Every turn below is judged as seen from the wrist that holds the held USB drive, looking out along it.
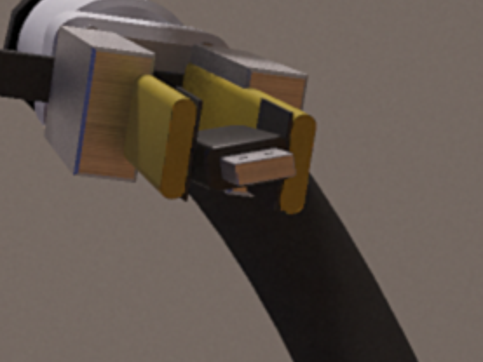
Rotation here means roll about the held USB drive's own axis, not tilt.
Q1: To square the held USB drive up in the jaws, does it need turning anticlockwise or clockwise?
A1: anticlockwise
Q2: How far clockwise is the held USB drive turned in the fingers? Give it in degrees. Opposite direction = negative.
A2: 16
